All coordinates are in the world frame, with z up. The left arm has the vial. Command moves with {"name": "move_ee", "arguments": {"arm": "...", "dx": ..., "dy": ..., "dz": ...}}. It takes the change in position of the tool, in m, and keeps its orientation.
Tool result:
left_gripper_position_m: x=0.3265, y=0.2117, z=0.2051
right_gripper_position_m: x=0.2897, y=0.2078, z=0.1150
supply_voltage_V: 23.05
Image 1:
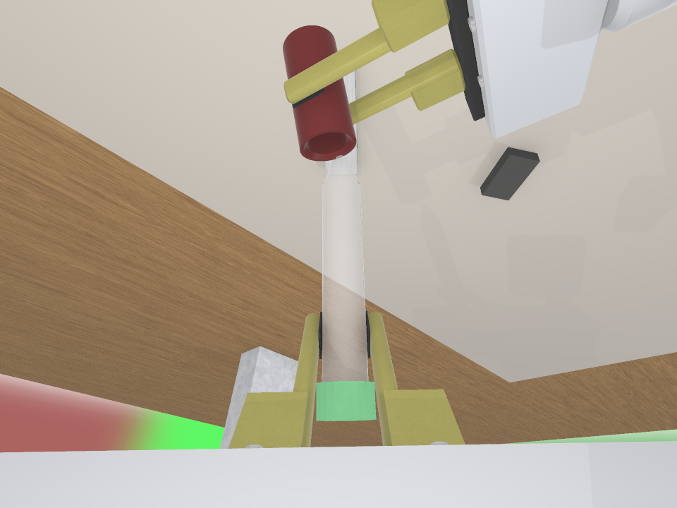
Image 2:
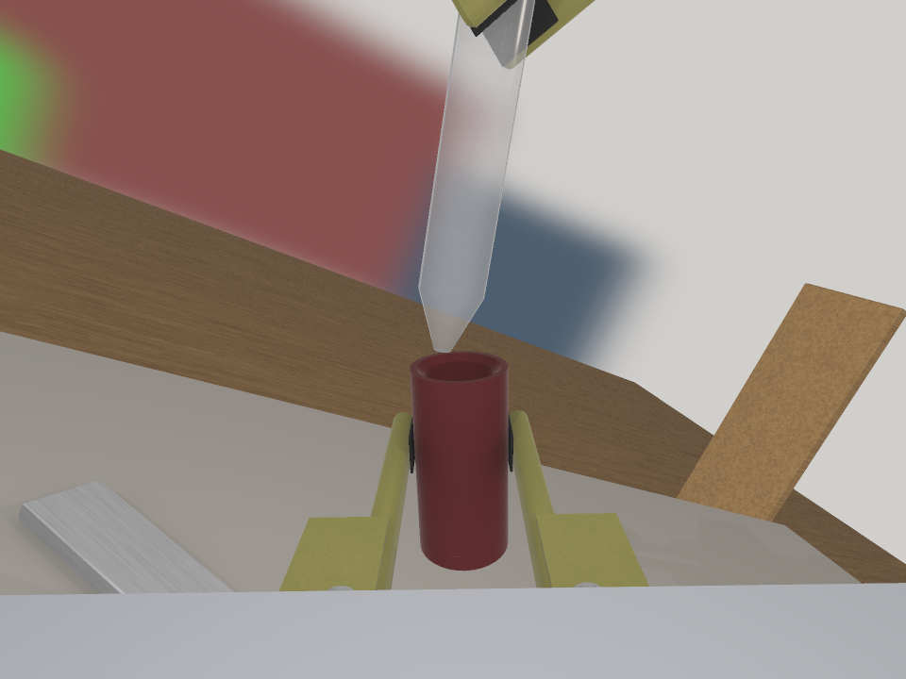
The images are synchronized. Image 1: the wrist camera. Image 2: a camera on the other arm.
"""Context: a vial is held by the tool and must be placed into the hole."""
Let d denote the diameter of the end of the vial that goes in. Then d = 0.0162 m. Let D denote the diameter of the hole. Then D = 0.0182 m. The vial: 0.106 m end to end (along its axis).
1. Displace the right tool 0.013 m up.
{"name": "move_ee", "arguments": {"arm": "right", "dx": 0.0000, "dy": 0.0000, "dz": 0.0130}}
